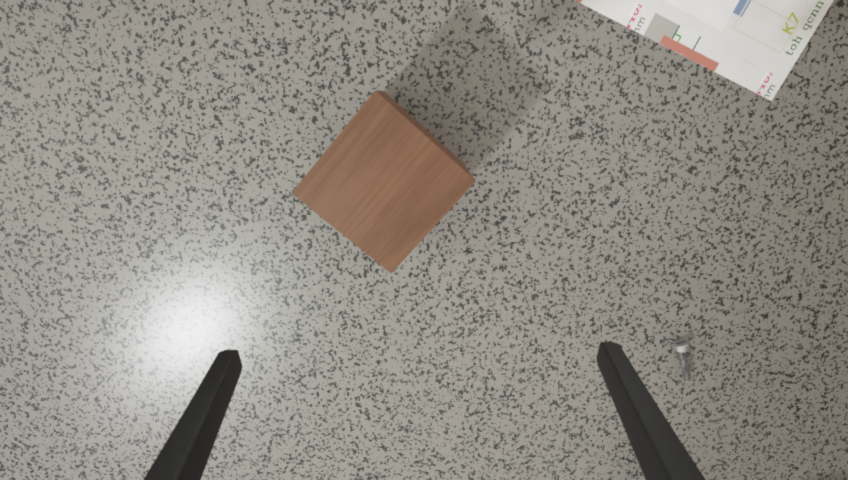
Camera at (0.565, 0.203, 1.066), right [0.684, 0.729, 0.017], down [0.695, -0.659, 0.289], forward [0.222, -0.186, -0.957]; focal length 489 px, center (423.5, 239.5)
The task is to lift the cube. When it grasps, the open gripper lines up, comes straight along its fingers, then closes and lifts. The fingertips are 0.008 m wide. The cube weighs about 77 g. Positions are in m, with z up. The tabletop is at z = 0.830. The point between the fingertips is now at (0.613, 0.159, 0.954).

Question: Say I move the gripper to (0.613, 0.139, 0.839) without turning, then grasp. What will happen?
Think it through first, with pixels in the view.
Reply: Open fingertips: (293, 260) and (480, 257)
Their height above the table: 0.009 m
Way in: clear.
Between the pads: nothing. They close 0.004 m to the side of it.
Answer: The fingers miss it, and close on air.

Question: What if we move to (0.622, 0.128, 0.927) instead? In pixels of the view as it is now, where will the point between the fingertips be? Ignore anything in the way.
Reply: (367, 387)

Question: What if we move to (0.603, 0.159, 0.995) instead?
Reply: (384, 441)

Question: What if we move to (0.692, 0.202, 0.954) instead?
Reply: (728, 443)
